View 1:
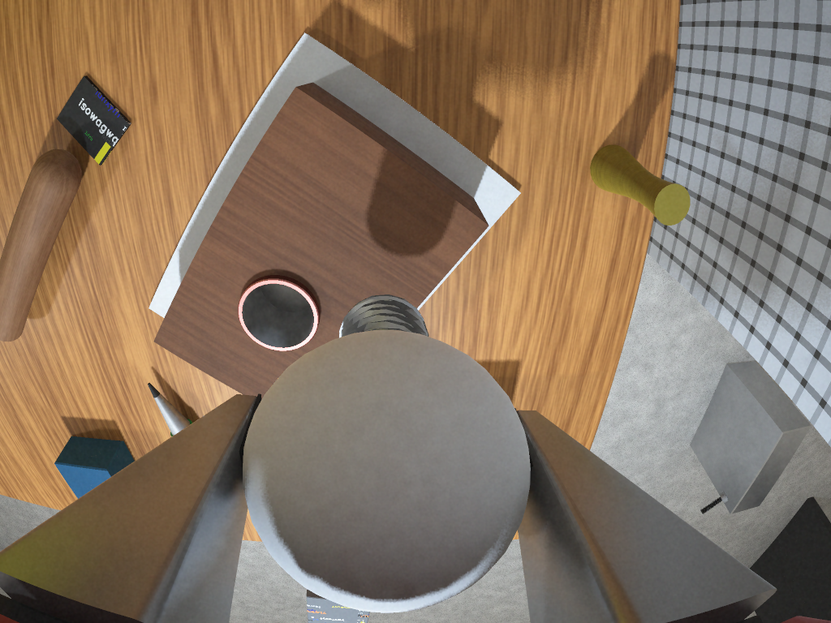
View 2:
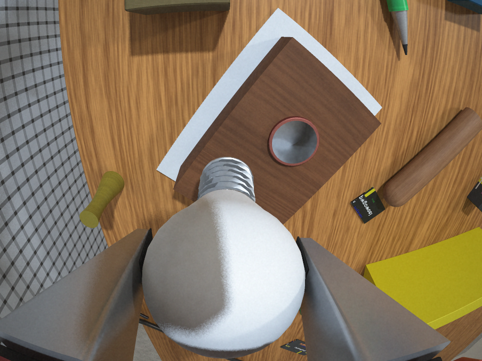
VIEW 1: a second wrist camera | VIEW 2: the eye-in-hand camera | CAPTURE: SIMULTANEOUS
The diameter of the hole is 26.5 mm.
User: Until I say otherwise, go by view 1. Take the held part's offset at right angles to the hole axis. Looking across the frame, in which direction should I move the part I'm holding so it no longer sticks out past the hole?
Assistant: To the left.
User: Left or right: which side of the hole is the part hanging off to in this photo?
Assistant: right
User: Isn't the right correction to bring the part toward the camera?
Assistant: No
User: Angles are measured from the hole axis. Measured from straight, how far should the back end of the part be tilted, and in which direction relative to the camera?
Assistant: 6.0°, away from the camera
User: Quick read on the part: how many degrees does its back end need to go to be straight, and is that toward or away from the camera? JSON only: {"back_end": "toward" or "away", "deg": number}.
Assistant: {"back_end": "away", "deg": 6.0}
